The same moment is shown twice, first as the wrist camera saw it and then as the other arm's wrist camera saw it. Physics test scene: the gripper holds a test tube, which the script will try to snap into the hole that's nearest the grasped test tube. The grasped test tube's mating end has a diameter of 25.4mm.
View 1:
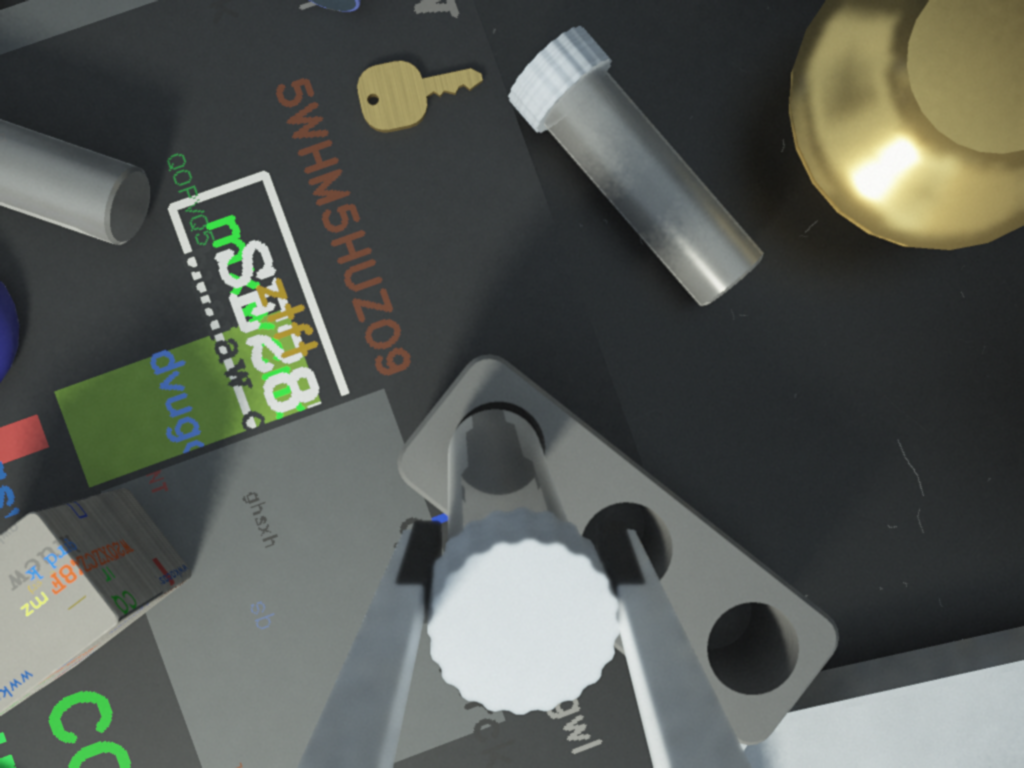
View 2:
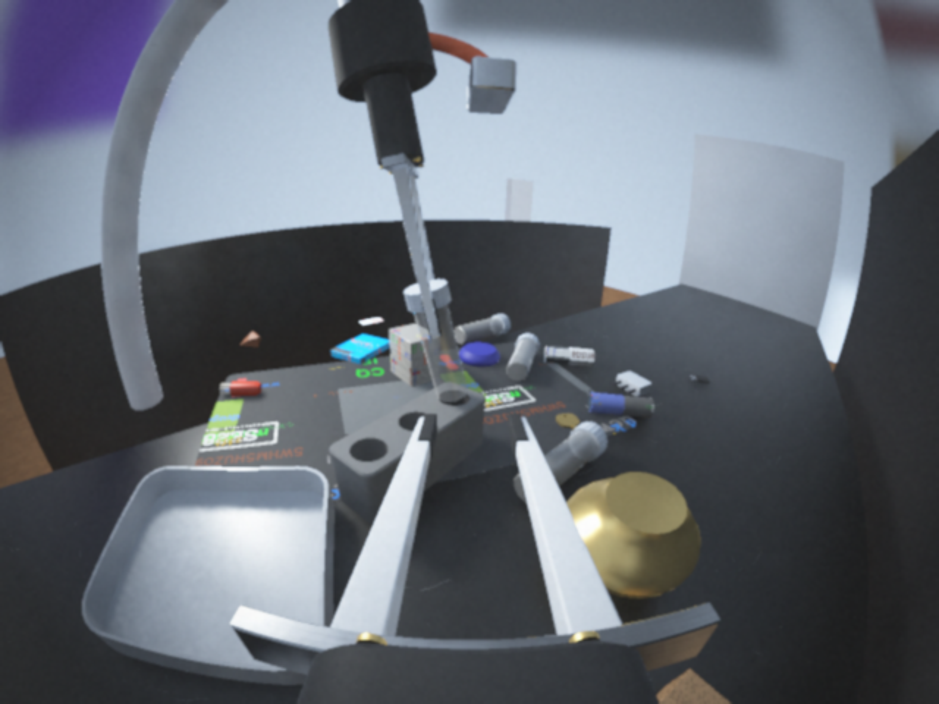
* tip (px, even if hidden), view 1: [494, 452]
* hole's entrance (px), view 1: [498, 448]
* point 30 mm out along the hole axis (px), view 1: [500, 456]
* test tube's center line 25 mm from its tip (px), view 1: [499, 485]
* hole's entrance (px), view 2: [454, 397]
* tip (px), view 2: [452, 393]
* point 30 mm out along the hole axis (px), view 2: [455, 364]
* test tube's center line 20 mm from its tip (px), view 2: [447, 372]
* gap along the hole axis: 3.0 mm
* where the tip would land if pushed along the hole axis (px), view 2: [452, 396]
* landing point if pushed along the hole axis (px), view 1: [494, 452]

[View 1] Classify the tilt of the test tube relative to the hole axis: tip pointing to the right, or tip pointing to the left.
left

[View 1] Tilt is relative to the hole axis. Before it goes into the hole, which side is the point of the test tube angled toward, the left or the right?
It's angled toward the left.

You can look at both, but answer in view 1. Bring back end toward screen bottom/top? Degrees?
Toward screen top, 14°

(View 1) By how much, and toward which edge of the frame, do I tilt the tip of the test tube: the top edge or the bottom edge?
14° toward the bottom edge

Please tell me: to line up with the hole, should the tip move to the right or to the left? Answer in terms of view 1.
right

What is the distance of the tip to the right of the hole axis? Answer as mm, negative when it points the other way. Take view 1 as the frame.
-1.2

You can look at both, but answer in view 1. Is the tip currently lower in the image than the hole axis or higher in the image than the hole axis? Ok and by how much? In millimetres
lower, 1.1 mm

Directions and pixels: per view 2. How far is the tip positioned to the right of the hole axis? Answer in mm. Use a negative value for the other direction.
-1.1

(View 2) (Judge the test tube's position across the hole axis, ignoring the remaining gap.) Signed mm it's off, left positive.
1.1 mm
